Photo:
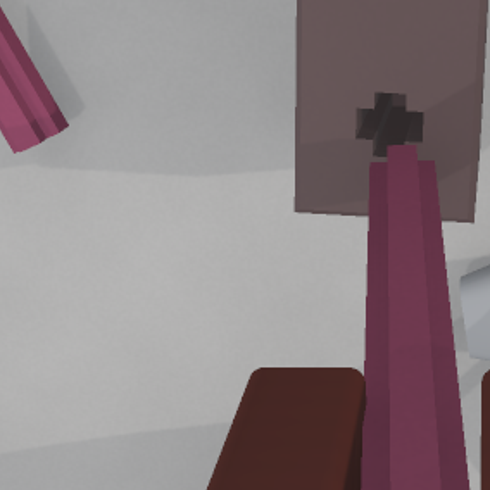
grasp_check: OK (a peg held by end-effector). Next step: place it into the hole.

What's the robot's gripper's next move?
Swing the peg's rear end 8.2° left and 4.2° toward the camera, pivoting on its tip. Twist it 3.3° clockwise, as seen from its rear end. Shift the peg 3.8 mm left and 4.9 mm toward the camera. Then guide it straight in.
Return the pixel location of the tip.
[402, 174]
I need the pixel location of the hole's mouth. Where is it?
[389, 125]
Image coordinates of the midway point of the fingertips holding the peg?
[424, 429]
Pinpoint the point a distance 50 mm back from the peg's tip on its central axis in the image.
[412, 417]
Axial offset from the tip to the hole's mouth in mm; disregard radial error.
3.6 mm
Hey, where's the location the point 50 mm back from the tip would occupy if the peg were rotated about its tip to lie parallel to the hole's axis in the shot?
[347, 364]
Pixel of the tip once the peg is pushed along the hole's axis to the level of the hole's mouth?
[405, 165]
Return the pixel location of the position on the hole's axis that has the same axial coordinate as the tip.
[386, 133]
